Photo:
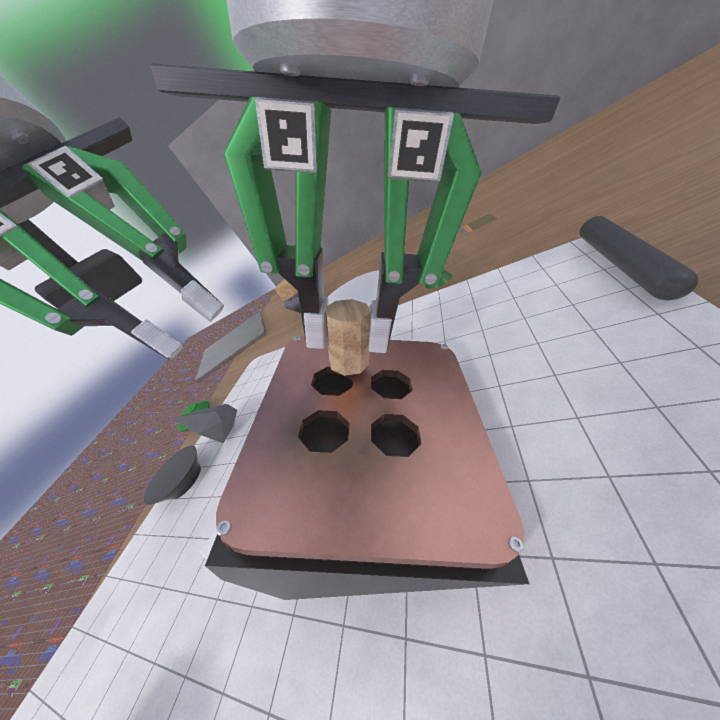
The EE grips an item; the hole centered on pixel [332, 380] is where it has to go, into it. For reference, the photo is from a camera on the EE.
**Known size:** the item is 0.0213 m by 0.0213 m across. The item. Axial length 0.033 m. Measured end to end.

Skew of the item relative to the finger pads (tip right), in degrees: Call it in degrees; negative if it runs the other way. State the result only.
3

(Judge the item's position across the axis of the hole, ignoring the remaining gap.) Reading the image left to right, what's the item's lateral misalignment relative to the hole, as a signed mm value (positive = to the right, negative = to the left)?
+9.0 mm

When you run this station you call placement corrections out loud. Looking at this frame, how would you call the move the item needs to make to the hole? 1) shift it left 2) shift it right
1

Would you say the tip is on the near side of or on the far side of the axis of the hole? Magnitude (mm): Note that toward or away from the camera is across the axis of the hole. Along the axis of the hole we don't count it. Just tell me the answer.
far side, 10.8 mm

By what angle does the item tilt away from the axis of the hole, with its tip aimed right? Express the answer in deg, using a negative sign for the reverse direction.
2

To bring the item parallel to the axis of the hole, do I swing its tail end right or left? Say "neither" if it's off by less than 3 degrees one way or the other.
neither

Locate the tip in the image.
(348, 361)

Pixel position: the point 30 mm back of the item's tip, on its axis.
(347, 315)

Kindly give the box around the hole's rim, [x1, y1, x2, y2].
[311, 366, 353, 395]

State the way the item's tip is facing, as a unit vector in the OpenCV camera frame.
[-0.01, 0.78, 0.63]

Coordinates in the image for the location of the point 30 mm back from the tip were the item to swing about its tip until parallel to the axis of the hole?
(349, 315)

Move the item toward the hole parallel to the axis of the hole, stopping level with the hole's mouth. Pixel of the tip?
(348, 367)
